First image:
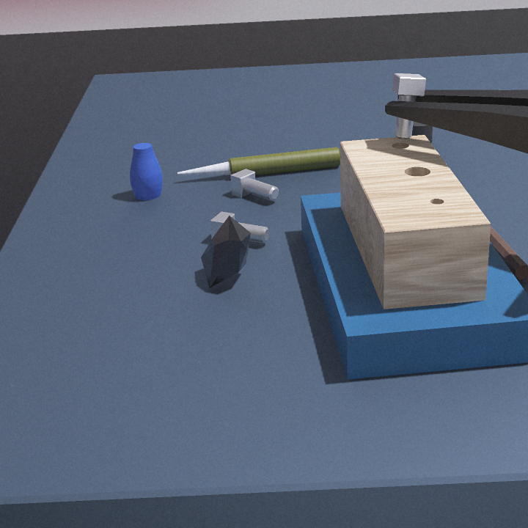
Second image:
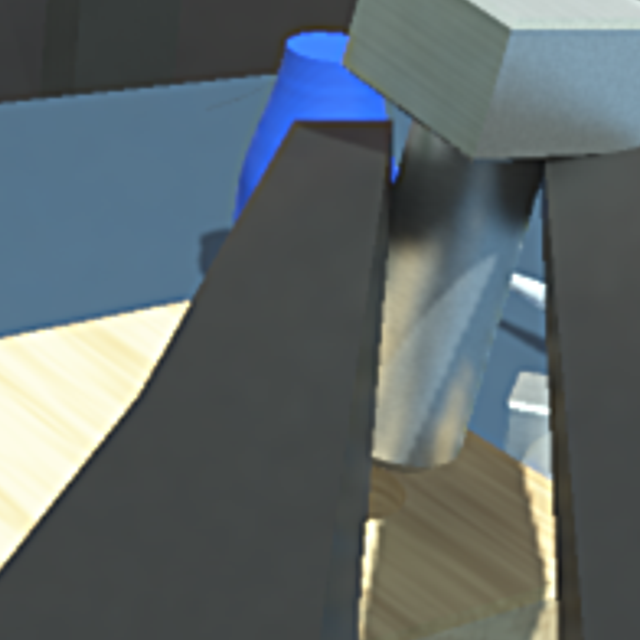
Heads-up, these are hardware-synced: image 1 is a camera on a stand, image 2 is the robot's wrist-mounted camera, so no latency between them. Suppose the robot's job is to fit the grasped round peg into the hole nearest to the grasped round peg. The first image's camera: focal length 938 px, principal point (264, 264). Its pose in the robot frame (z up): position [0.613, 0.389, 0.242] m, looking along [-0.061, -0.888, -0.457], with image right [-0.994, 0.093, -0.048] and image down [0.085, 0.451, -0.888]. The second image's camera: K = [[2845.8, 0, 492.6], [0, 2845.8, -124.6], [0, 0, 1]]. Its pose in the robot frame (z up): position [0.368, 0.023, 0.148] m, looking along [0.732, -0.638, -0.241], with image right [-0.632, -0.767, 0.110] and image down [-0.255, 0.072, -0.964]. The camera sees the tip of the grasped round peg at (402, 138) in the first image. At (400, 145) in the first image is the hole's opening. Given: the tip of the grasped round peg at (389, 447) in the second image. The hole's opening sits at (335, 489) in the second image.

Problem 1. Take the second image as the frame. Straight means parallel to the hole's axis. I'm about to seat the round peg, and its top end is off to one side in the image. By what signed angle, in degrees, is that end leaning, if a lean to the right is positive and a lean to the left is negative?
9°
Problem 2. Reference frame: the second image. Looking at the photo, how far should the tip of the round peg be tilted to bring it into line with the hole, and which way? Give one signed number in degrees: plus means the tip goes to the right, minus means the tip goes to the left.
9°
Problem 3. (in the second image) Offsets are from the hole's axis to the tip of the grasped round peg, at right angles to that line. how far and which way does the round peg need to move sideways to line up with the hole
3.2 mm left
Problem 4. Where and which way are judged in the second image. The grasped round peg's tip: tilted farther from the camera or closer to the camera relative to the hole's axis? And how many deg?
1 degree farther
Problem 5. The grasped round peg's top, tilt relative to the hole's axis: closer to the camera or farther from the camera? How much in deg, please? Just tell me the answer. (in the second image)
1 degree closer
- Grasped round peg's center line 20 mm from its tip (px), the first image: (407, 101)
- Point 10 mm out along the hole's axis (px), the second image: (350, 350)
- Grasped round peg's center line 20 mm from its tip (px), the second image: (469, 173)
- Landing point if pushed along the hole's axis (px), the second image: (384, 493)
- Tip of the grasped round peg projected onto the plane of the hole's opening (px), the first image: (402, 143)
